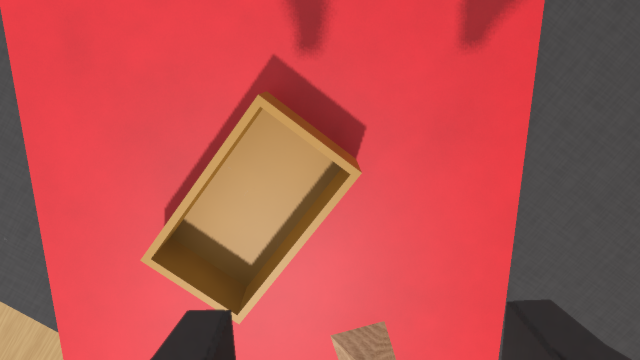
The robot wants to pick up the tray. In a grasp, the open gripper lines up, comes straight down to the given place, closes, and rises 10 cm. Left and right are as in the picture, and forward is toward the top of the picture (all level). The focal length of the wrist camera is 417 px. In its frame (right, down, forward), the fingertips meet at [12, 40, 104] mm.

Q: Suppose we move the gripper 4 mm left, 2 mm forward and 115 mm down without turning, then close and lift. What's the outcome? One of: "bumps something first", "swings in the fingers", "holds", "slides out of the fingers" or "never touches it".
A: holds

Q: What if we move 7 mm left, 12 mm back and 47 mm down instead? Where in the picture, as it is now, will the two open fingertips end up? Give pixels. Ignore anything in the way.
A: [241, 291] and [424, 286]

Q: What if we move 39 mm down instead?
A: [257, 272] and [454, 266]
